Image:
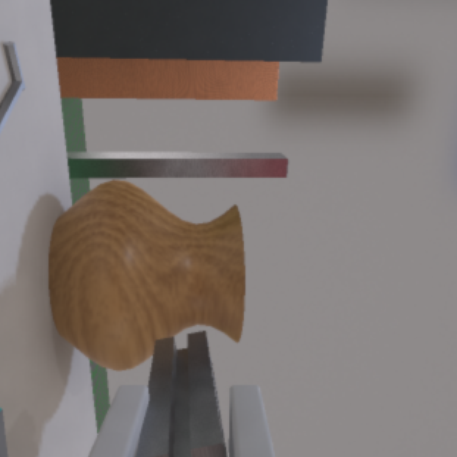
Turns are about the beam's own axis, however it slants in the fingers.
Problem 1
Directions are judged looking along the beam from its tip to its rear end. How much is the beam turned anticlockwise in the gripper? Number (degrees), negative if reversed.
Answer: -10
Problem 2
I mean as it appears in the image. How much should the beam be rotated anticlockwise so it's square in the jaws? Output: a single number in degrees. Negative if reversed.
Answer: -10
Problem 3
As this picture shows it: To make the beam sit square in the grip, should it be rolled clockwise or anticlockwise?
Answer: clockwise
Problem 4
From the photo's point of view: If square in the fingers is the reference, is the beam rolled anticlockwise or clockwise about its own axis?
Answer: anticlockwise
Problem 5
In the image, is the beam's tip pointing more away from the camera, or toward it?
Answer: away
